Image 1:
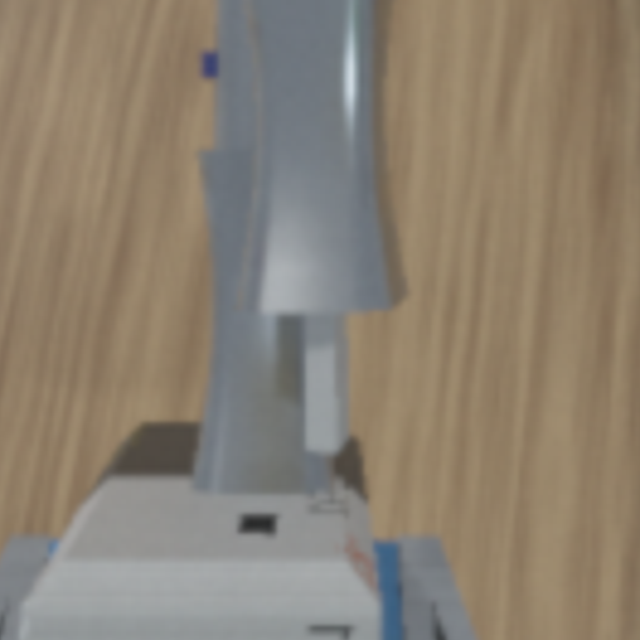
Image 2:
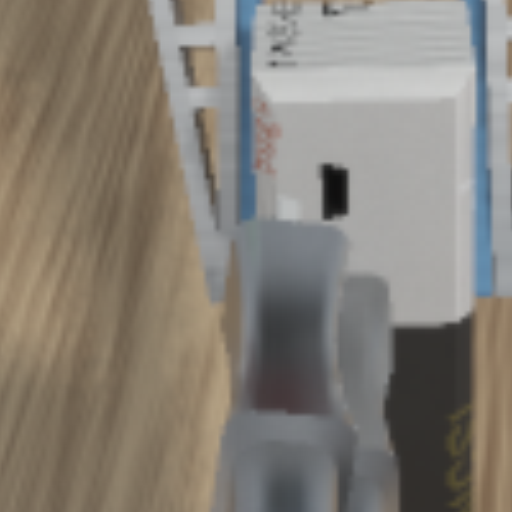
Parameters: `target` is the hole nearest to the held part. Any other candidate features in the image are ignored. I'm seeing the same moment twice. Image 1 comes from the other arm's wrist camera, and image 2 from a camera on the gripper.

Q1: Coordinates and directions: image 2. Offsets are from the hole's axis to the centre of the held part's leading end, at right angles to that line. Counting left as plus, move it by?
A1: -4.9 mm
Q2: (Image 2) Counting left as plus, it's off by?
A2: 4.9 mm
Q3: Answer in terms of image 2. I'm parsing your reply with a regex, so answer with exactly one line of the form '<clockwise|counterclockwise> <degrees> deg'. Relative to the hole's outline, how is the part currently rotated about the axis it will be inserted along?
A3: clockwise 9 deg
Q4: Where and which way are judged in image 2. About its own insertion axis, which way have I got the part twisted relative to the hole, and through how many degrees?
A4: Clockwise, through 9 degrees.
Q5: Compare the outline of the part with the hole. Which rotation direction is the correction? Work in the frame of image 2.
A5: Counterclockwise
